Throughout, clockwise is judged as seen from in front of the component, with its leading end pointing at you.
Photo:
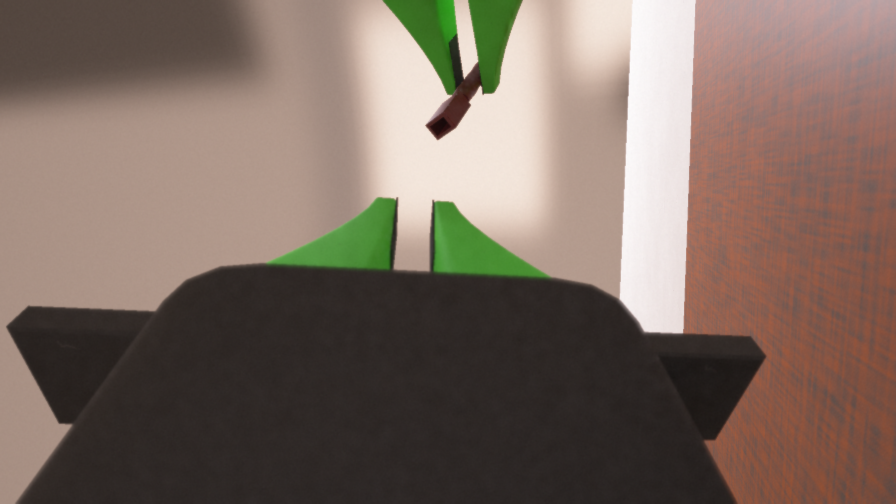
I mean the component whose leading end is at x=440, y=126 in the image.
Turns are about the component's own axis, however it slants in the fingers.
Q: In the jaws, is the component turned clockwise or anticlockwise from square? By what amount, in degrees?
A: 32 degrees anticlockwise
